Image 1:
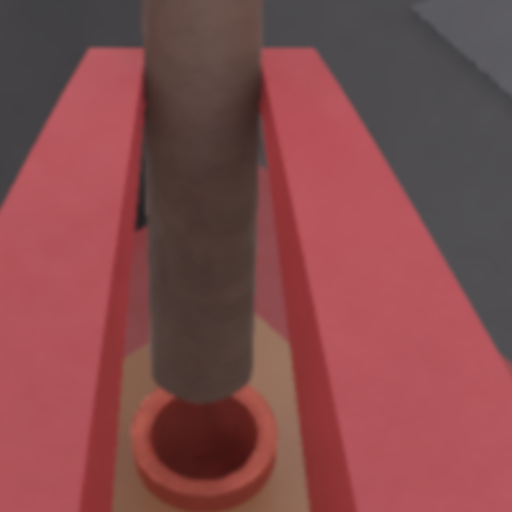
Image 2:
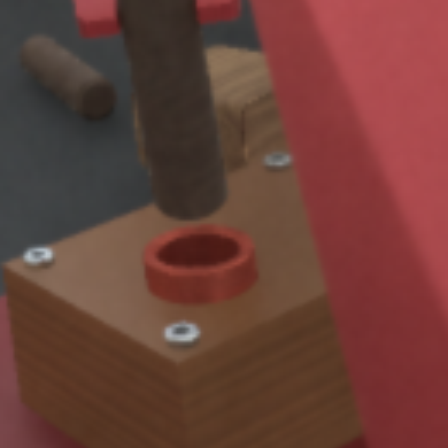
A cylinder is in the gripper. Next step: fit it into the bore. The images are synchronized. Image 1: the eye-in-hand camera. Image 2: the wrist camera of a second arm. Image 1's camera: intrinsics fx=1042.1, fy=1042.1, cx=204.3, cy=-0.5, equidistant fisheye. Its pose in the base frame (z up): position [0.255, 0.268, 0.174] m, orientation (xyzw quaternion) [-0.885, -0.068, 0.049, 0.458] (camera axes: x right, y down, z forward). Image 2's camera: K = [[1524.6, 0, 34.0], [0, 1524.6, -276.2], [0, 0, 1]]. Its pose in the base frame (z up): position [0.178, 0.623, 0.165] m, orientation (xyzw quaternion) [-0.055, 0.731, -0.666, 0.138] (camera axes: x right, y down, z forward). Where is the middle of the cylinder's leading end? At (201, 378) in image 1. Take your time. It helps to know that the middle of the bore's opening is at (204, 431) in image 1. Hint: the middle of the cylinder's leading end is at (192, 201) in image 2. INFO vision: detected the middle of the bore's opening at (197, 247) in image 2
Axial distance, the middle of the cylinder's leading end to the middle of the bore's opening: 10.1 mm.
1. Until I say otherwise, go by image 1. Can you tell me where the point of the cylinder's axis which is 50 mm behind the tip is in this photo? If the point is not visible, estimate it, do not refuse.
(202, 43)
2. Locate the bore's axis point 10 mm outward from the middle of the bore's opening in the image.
(202, 394)
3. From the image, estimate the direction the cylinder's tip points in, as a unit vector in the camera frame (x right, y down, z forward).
[0.00, 0.95, 0.31]
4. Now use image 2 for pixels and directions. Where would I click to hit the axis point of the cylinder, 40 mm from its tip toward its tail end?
(160, 22)
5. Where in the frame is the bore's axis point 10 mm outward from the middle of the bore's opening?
(191, 196)
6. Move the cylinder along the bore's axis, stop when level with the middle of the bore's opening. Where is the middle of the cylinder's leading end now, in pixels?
(198, 253)
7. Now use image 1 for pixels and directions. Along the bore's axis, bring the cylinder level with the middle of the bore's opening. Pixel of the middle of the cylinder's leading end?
(203, 416)
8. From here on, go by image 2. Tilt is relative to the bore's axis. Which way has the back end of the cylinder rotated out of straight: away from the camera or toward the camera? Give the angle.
Toward the camera, 17°
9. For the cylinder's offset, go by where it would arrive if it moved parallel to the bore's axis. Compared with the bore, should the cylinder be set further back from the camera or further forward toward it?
Further back
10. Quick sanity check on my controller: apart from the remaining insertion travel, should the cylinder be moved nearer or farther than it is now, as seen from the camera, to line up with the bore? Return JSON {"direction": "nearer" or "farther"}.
{"direction": "farther"}
